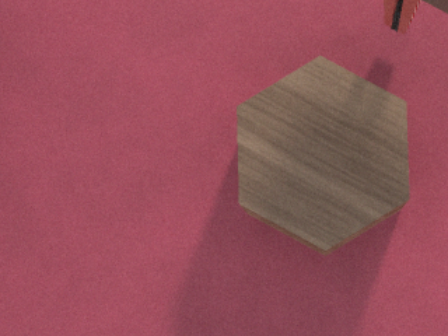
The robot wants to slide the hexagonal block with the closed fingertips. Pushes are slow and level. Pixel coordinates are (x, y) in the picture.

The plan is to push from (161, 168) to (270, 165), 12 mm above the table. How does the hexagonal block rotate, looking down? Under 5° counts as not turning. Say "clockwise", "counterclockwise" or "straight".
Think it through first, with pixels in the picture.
In the picture, it goes mostly right.
The center of mass is at (323, 160).
The push's line passes through the center of mass.
Pushing right, through the center of mass, slides it with almost no turn.
Answer: straight
